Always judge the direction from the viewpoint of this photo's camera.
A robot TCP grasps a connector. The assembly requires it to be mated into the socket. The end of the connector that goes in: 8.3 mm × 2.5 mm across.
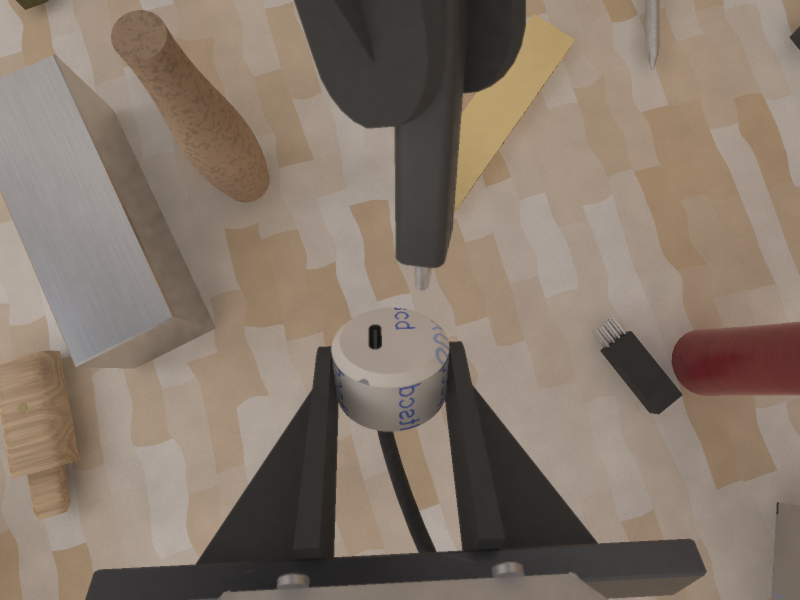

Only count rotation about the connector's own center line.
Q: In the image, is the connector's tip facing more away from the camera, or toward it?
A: away
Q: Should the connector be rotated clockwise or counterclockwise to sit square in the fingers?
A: clockwise
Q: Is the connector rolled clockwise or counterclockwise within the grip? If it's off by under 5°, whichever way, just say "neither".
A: counterclockwise
